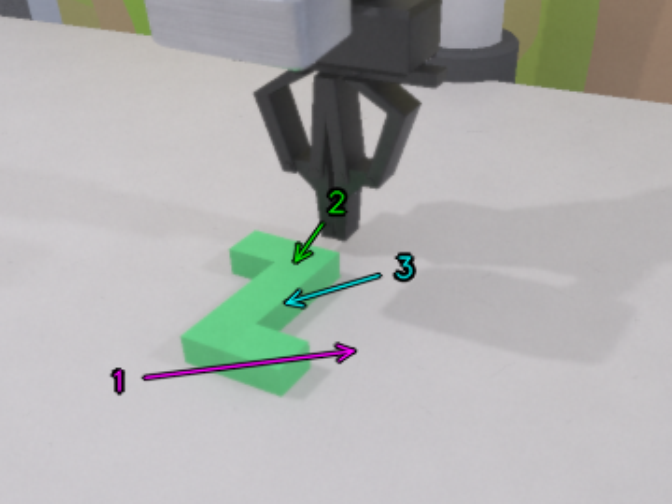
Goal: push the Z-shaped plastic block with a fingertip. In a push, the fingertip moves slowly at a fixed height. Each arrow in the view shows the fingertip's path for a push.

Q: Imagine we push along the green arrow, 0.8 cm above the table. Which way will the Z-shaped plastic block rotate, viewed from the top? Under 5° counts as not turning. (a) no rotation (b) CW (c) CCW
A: a
